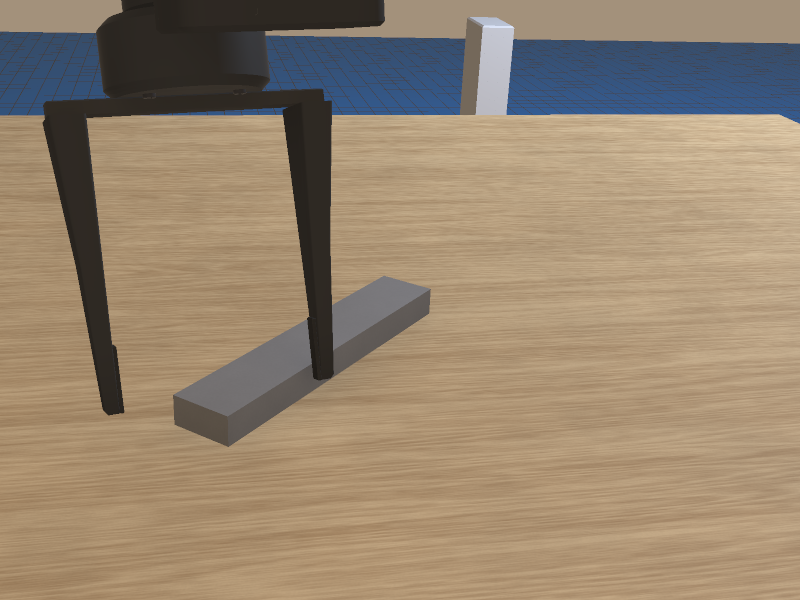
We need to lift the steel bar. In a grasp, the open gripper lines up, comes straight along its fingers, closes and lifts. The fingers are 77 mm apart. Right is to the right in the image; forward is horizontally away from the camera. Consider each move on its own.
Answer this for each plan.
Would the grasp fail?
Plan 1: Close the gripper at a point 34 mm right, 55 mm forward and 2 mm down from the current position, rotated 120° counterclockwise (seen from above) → No
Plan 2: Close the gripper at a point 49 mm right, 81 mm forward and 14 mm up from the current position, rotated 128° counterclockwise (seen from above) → Yes
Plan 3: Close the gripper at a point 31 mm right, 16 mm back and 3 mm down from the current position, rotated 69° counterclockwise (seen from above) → Yes
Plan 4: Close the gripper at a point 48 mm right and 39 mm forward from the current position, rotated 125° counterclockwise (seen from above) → No
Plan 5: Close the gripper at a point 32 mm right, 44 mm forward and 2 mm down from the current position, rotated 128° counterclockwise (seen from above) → No
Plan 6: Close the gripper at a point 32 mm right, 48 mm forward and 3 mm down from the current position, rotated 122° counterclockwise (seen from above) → No
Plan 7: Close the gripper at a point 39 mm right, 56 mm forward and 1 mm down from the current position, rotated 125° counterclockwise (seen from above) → No
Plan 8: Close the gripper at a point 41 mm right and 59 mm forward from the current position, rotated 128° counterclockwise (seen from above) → No
